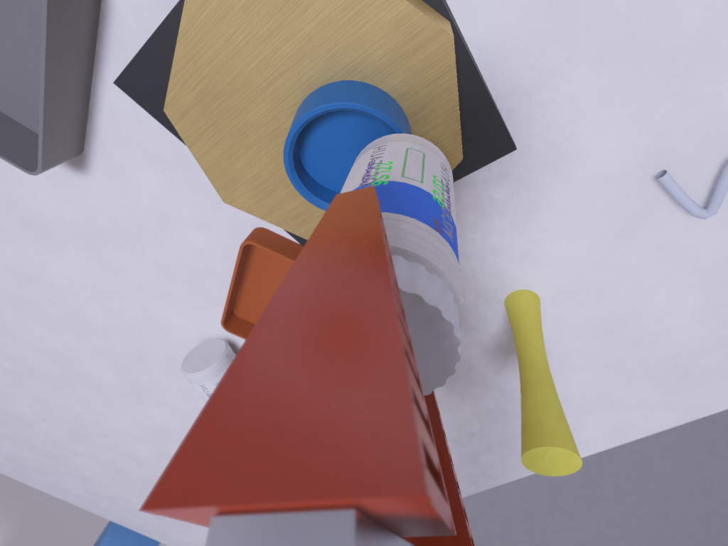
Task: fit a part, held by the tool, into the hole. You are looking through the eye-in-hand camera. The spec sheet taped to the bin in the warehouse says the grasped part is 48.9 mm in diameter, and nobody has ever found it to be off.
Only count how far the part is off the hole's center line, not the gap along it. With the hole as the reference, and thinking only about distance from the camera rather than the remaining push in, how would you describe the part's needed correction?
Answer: Closer to the camera

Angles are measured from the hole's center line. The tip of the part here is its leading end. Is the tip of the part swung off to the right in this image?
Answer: Yes.

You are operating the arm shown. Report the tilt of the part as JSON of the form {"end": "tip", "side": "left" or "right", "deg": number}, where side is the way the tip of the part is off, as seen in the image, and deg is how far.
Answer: {"end": "tip", "side": "right", "deg": 5.7}

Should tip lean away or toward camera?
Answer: toward

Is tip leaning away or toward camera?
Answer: away

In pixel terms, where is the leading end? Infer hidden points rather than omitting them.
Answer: (400,183)

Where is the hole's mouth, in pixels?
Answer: (347,166)

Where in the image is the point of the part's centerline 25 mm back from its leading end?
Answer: (396,208)

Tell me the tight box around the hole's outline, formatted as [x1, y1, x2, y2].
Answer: [292, 112, 403, 210]

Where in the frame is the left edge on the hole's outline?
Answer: (292,162)

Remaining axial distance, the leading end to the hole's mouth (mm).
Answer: 7.0 mm

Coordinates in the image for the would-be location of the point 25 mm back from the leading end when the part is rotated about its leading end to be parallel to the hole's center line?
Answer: (401,217)

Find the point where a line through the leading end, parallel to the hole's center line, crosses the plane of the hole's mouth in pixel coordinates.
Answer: (400,175)
